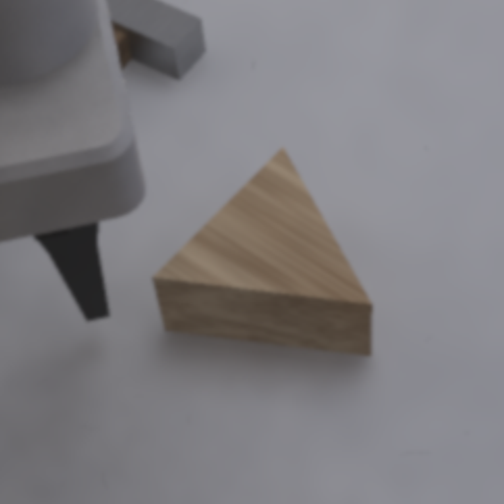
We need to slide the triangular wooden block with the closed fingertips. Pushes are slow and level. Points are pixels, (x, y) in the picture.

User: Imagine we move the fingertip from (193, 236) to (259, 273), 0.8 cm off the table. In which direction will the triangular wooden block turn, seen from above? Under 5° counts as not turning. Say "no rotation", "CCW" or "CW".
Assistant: no rotation
